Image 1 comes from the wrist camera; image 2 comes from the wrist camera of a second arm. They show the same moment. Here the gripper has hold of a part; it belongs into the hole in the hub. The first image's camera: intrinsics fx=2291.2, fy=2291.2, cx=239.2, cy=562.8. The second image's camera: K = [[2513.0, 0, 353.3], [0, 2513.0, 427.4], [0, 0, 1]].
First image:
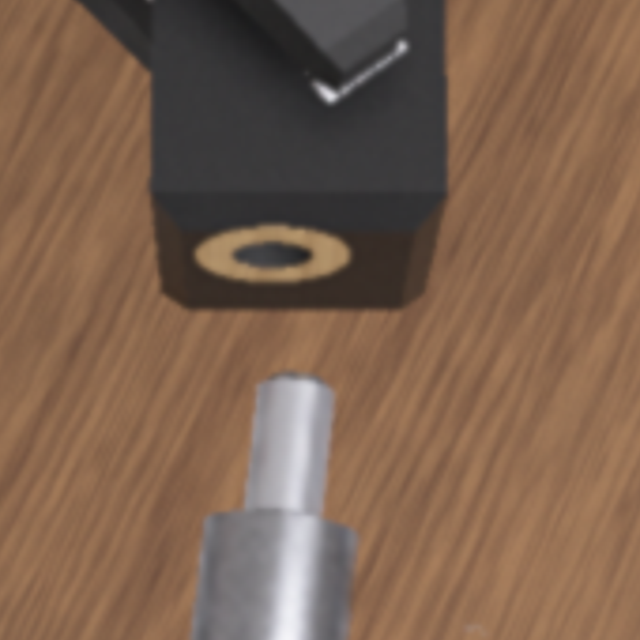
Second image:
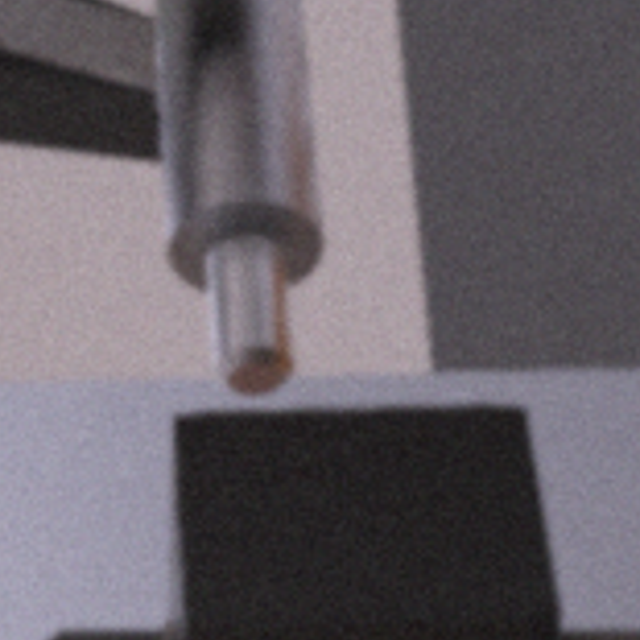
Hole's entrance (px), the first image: (272, 255)
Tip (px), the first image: (297, 379)
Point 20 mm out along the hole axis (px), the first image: (271, 524)
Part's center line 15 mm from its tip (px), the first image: (275, 585)
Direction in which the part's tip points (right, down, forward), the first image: [0.11, -0.97, 0.21]
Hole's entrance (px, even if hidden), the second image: (278, 473)
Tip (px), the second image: (255, 379)
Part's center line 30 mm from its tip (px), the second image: (231, 48)
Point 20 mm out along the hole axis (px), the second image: (258, 249)
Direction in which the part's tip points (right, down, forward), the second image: [0.08, 0.83, -0.56]
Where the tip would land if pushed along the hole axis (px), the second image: (264, 491)
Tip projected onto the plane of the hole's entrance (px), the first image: (297, 251)
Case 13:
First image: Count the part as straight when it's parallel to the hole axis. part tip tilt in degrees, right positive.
6
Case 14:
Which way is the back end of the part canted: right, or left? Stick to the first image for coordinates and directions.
It's canted left.
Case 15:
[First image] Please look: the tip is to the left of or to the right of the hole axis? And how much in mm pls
Right, 1.8 mm
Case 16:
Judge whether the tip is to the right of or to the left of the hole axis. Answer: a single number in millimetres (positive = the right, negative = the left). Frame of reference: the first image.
1.8
